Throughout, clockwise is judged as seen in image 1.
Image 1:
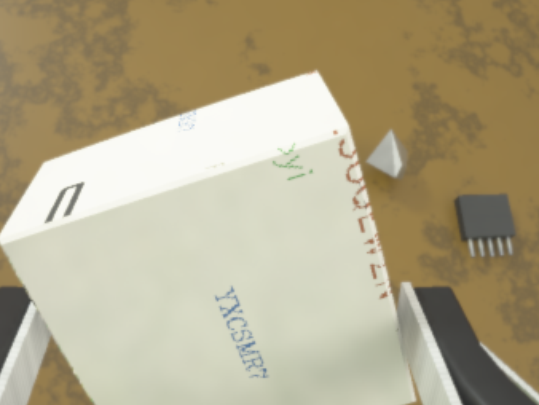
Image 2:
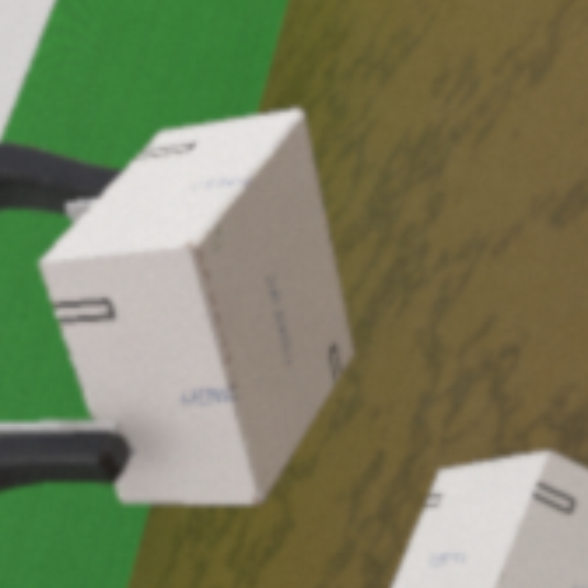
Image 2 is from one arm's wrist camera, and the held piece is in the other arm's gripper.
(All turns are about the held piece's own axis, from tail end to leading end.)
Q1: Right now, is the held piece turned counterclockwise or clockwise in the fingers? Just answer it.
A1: Counterclockwise

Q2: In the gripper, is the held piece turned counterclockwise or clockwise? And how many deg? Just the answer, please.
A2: 19° counterclockwise
